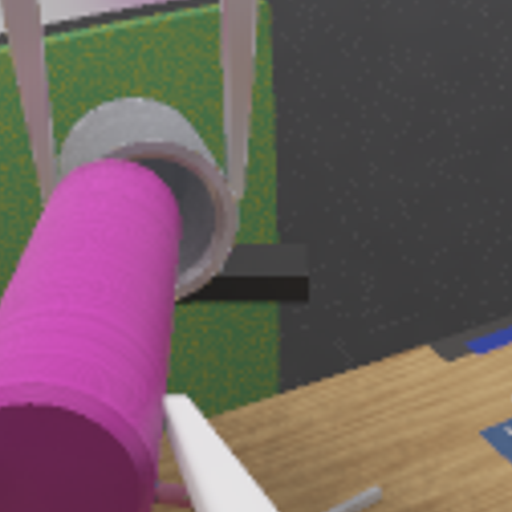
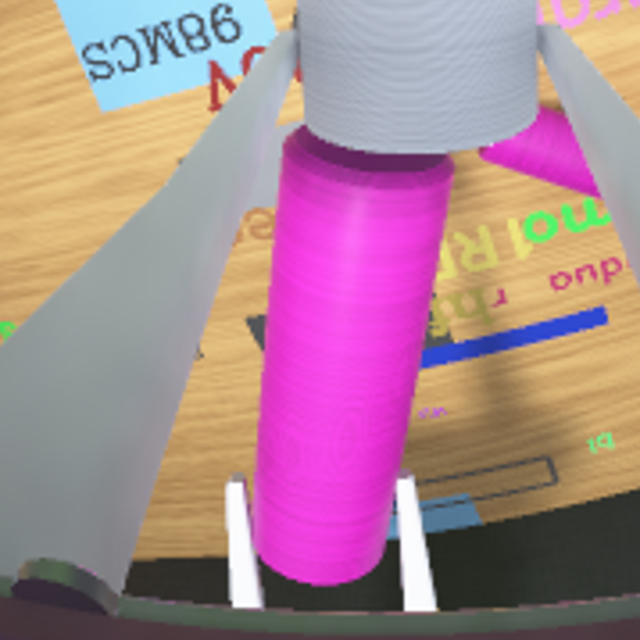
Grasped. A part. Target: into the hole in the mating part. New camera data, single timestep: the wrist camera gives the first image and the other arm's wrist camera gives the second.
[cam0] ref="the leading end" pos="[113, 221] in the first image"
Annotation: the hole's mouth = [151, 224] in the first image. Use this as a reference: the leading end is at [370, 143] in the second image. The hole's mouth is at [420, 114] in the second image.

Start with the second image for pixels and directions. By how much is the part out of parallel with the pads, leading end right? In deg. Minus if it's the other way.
10.0
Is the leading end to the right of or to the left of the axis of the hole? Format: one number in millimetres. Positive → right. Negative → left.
-9
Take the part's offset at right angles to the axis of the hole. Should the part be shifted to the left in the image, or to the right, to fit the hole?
It should be shifted to the right.
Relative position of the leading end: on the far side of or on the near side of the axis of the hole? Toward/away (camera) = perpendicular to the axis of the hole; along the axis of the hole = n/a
near side
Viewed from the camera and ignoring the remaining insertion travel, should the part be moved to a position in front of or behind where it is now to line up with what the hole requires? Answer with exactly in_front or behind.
behind
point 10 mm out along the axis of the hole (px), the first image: [156, 239]
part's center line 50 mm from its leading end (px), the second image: [340, 365]
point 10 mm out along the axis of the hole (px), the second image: [422, 164]
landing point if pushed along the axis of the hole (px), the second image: [369, 121]
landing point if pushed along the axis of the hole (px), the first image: [112, 215]
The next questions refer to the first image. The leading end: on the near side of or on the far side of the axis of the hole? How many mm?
near side, 5 mm
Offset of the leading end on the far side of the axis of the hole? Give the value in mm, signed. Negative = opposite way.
-5
